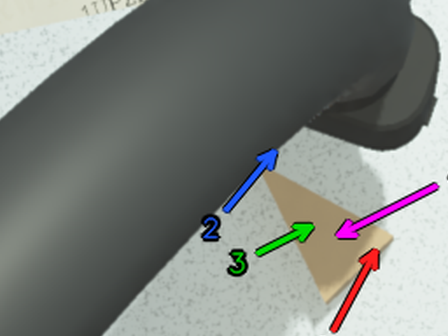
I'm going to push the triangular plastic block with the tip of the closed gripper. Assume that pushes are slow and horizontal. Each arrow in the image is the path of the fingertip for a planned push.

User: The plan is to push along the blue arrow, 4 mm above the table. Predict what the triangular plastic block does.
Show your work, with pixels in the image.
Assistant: The push goes from (226, 209) to (273, 152).
In the image, it goes mostly up.
The center of mass is at (325, 235).
The push's line passes left of the center of mass.
Pushing up, left of the center of mass, turns it clockwise.
Answer: It slides, and turns clockwise by about 20° (seen from above).
